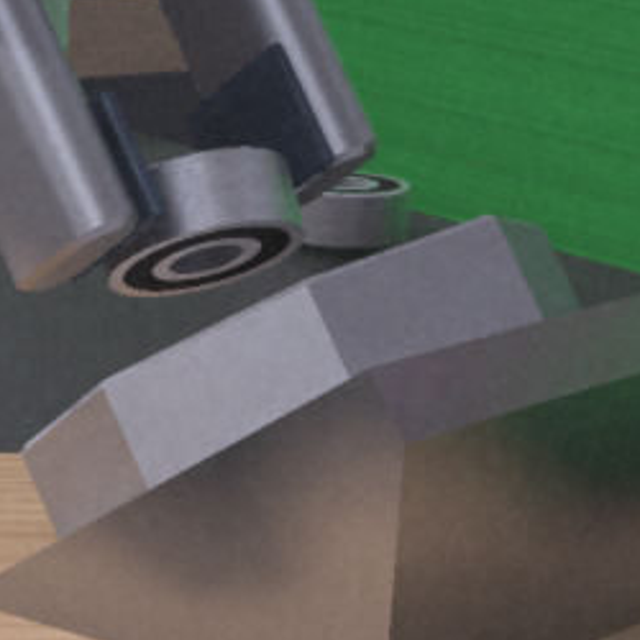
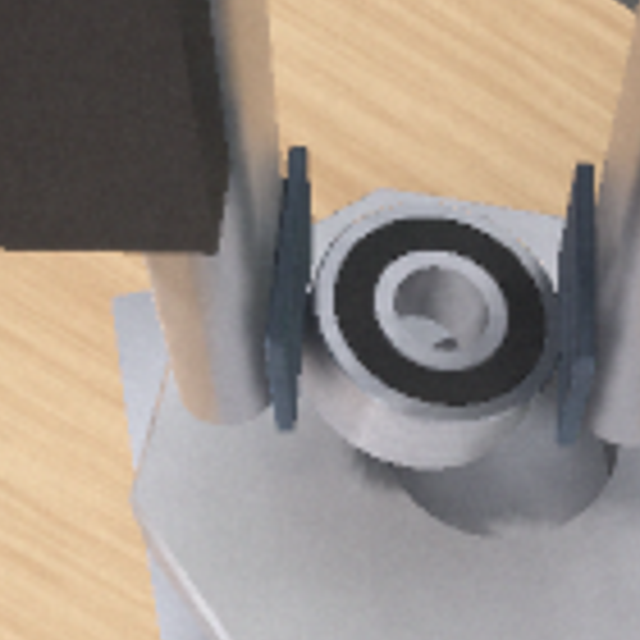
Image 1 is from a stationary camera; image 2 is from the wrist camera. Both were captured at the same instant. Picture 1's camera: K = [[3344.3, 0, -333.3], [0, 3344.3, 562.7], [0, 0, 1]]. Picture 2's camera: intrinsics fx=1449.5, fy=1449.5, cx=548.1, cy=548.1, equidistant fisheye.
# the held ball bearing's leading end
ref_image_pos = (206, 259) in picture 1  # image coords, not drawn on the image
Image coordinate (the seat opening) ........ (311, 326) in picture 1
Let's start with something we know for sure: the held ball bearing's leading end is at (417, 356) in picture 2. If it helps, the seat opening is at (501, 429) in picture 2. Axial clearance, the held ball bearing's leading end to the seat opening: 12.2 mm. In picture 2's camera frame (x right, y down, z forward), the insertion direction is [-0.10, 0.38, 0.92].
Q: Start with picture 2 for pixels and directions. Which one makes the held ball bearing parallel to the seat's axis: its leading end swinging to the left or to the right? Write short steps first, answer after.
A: Leading end at (417, 356)
10 mm back along its center line: (442, 305)
If it were straight, that would be at (419, 303)
The difference has a component of 22.8 px to the right
At about 10.66 px/mm, that's 22.8 / 10.66 = 2.1 mm
Its tail end leans asin(2.1 / 10) = 12° that way, so its leading end points to the left
So: right
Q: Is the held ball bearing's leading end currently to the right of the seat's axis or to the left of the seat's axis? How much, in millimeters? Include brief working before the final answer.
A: Leading end at (417, 356), seat at (501, 429)
Gap along the axis ≈ 12.2 mm
Pushed straight in, it lands at (415, 413)
Its miss has a component of 87.5 px to the left
Scale that way ≈ 9.34 px/mm
Offset = 87.5 / 9.34 = 9.4 mm
So: 9.4 mm left
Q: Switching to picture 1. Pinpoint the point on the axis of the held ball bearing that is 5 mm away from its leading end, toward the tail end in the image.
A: (197, 221)
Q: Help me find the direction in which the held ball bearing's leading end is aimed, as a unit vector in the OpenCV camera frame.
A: [0.20, 0.95, -0.24]
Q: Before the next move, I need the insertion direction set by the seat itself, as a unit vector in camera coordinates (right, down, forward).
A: [0.39, 0.91, -0.15]
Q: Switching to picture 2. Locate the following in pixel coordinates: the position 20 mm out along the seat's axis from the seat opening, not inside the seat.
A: (516, 333)
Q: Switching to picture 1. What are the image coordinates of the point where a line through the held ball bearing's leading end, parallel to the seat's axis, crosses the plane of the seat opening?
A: (247, 349)
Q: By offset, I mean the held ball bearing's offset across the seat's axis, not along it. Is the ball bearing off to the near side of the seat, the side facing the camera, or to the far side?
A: near
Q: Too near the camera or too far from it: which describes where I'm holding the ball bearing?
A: Too near the camera.
